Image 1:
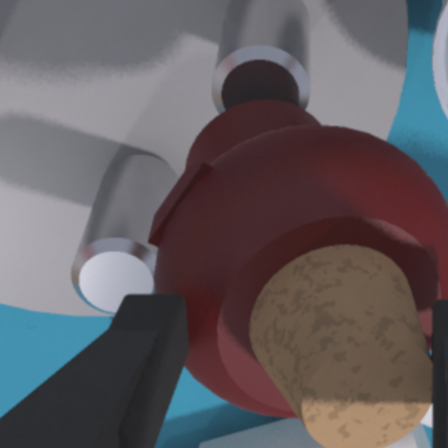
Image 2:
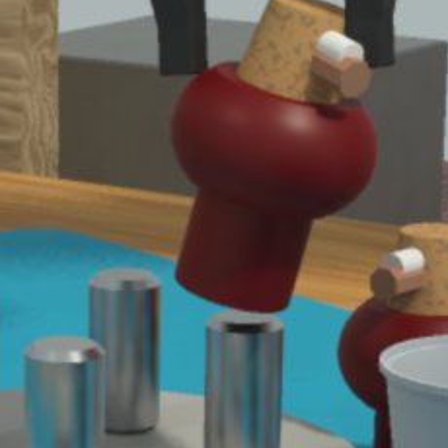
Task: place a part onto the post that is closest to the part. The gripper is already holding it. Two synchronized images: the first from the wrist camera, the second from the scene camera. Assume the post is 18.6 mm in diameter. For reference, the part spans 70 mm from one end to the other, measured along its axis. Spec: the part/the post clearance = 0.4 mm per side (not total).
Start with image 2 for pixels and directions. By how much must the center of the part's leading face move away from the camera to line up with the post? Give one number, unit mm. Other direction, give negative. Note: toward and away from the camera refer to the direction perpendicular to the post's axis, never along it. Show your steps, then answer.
Image 2: leading end at (231, 290), post at (245, 316)
Image 1: leading end at (260, 168), post at (260, 95)
Let g be the gap along the axis, d the offset away from image 2's camera, and s the offset to the right in image 2
s ≈ -3.4 mm
In image 2 it looks 5.9 mm out along the axis: 0.97 g + 0.24 d = 5.9
In image 1 it looks 13.5 mm out along the axis: 0.41 g - 0.83 d - 0.38 s = 13.5
Solving: g = 8.7 mm, d = -10.4 mm
=> 10.4
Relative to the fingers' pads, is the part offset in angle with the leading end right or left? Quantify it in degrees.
left, 20°
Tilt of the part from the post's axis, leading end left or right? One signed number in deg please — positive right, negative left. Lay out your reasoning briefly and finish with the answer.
Leading end at (231, 290)
50 mm back along its center line: (288, 87)
If it were straight, that would be at (236, 77)
The difference has a component of 52.5 px right
At about 4.4 px/mm, that's 52.5 / 4.4 = 11.9 mm
Its tail end leans asin(11.9 / 50) = 14° that way, so its leading end points left
=> -14
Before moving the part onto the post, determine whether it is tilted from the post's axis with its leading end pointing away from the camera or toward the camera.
away
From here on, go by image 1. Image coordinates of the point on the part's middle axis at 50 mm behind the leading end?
(331, 316)
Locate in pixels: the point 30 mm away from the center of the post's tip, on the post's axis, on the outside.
(253, 169)
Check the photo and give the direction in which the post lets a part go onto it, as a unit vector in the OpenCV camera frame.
[-0.08, -0.44, 0.89]
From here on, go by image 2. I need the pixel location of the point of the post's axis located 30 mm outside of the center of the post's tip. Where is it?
(248, 192)
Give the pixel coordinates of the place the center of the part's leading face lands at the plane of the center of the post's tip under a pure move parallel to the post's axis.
(230, 326)
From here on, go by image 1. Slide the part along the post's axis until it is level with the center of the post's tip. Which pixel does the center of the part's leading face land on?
(261, 147)
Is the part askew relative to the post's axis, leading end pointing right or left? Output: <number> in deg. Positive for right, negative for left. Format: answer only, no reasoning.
-14
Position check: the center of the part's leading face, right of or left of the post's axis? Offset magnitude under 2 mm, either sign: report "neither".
neither
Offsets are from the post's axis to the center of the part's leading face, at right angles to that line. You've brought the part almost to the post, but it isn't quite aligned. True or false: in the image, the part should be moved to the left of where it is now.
True
